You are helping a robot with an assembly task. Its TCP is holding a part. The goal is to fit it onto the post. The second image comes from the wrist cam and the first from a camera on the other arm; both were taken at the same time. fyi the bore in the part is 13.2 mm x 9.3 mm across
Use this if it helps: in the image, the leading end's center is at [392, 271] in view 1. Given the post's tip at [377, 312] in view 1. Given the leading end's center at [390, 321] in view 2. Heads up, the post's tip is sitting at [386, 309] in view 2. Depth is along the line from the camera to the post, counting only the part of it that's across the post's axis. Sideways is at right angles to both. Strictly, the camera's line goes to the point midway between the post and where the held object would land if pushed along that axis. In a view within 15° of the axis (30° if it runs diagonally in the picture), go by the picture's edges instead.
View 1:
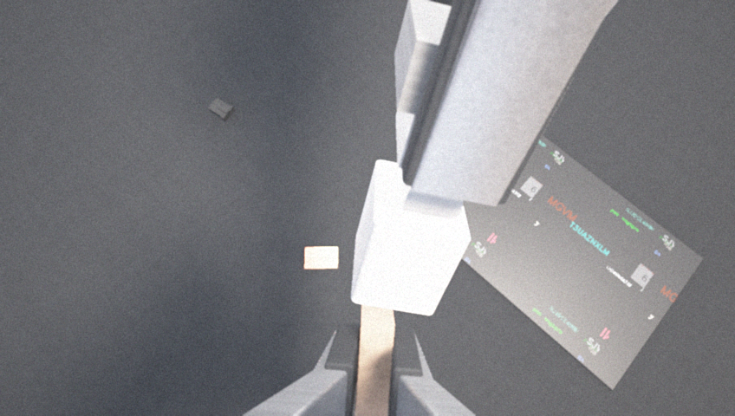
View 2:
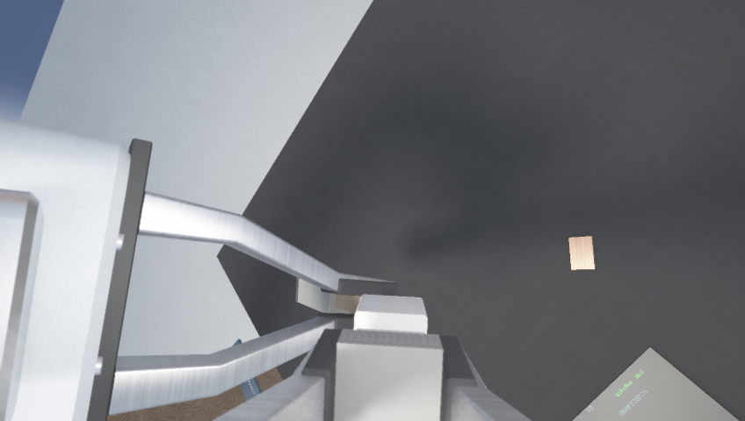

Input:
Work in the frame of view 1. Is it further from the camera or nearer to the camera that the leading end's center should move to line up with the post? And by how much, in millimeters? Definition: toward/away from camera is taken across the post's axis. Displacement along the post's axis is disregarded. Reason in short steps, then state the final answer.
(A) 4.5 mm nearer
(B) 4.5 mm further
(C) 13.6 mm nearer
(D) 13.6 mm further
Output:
View 1: leading end at [392, 271], post at [377, 312]
View 2: leading end at [390, 321], post at [386, 309]
Let g be the gap along the axis, d the offset away from view 1's camera, and s the offset to the right in view 1
s ≈ 3.0 mm
In view 1 it looks 10.3 mm out along the axis: 0.9 g + 0.43 d - 0.01 s = 10.3
In view 2 it looks 2.6 mm out along the axis: 0.45 g + 0.88 d + 0.15 s = 2.6
Solving: g = 13.6 mm, d = -4.5 mm
Answer: B
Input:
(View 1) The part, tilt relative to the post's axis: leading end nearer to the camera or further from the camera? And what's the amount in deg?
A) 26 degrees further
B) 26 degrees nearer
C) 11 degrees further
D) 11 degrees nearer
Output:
A
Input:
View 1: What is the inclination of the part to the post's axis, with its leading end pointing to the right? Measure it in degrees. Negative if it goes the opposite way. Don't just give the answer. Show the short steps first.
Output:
Leading end at [392, 271]
20 mm back along its center line: [414, 211]
If it were straight, that would be at [398, 193]
The difference has a component of 16.2 px to the right
At about 4.33 px/mm, that's 16.2 / 4.33 = 3.7 mm
Its back end leans asin(3.7 / 20) = 11° that way, so its leading end points to the left
Answer: -11
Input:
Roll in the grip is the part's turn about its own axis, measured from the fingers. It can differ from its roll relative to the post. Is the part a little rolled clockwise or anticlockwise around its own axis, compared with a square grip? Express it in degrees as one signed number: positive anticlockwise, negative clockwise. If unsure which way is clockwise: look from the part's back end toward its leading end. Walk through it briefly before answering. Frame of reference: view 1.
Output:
Across its leading end, its midline runs from [353, 264] to [429, 278]
Square in the fingers, that would run from [353, 264] to [429, 278]
So it's rolled about 0°
Answer: 0
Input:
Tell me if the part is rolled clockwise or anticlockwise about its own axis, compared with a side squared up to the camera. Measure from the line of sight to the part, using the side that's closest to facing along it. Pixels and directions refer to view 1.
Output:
Anticlockwise
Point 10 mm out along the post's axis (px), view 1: [380, 277]
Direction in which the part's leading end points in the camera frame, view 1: [-0.21, 0.76, 0.62]
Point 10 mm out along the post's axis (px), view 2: [397, 312]
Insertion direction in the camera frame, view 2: [-0.41, 0.09, 0.91]
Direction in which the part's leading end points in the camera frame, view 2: [0.06, -0.04, 1.00]
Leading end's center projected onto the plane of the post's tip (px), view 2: [376, 316]
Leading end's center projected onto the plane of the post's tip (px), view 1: [388, 321]
